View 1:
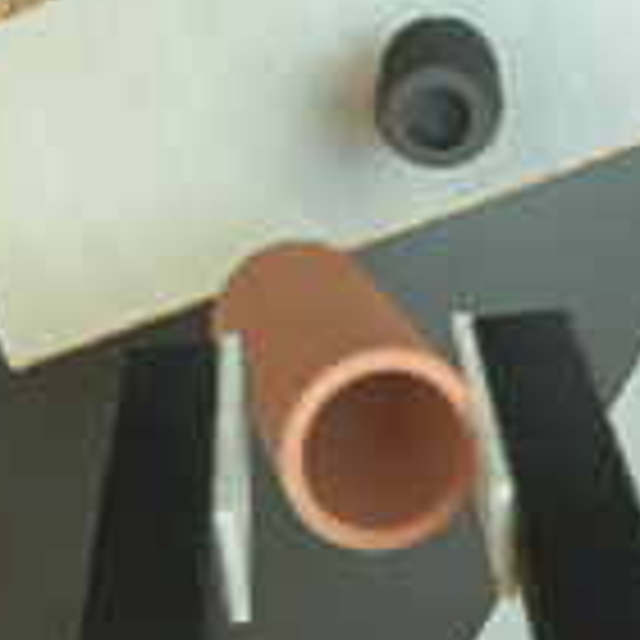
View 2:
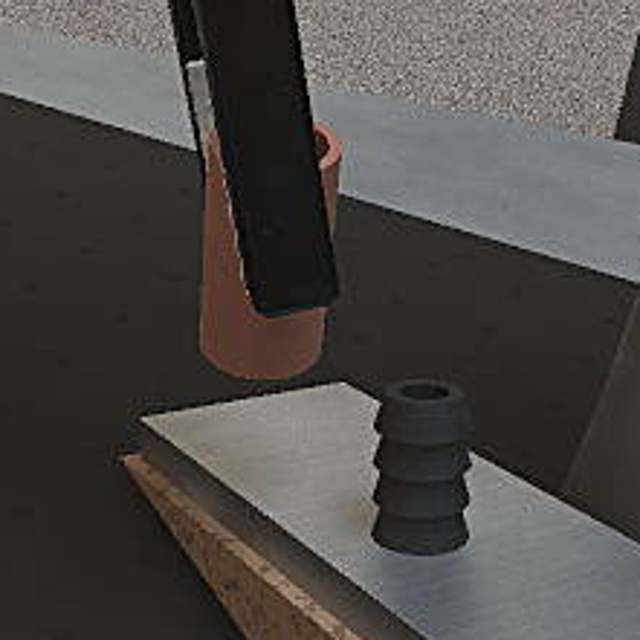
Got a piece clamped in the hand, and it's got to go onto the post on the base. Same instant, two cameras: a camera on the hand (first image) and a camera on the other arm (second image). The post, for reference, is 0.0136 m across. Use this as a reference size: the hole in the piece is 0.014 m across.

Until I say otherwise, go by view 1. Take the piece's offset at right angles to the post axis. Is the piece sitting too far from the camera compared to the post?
Yes
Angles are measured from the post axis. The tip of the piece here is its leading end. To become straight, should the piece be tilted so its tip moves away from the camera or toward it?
It should be tilted so its tip moves toward the camera.
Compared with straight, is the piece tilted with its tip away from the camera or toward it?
It's tilted with its tip away from the camera.
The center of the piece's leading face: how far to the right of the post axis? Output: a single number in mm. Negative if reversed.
-10.8
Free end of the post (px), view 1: (437,118)
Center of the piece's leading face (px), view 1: (294,319)
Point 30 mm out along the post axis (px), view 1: (435,210)
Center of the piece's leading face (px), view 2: (260,345)
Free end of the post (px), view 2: (424,391)
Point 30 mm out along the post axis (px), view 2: (431,169)
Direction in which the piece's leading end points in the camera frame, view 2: [-0.11, 0.80, 0.58]
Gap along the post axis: 2.9 mm
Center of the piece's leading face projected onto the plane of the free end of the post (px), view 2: (260,364)
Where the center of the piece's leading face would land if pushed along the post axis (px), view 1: (297,308)
